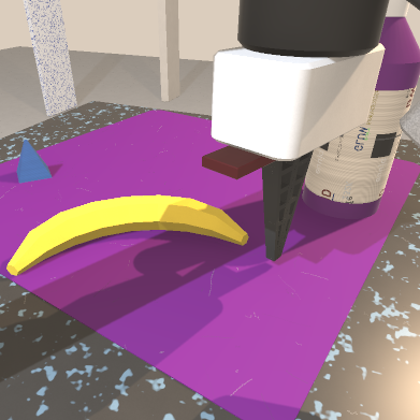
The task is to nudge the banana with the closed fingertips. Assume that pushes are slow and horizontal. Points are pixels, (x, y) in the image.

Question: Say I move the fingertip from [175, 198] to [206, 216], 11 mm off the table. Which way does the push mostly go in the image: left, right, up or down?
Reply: right

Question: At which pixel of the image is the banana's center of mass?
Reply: [129, 221]

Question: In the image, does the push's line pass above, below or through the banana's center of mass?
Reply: Above it

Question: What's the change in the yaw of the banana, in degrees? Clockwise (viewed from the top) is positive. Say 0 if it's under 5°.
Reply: 9
